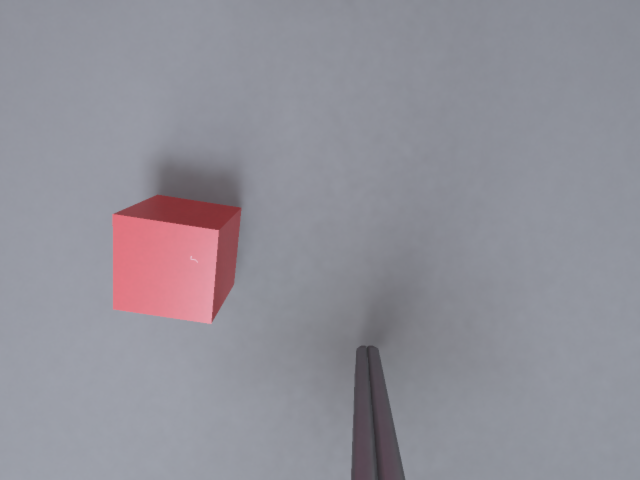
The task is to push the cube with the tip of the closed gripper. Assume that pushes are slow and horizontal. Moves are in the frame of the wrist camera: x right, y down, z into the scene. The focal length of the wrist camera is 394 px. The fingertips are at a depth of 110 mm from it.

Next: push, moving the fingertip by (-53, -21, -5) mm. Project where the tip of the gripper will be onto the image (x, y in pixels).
(169, 281)

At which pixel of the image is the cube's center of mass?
(182, 254)

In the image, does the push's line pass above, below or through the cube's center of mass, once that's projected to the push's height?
Below it

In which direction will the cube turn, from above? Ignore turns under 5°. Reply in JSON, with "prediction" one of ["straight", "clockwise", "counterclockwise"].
{"prediction": "clockwise"}

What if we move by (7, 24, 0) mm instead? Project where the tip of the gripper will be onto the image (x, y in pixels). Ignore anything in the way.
(391, 441)

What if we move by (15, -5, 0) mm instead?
(418, 337)

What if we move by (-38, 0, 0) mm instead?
(231, 355)
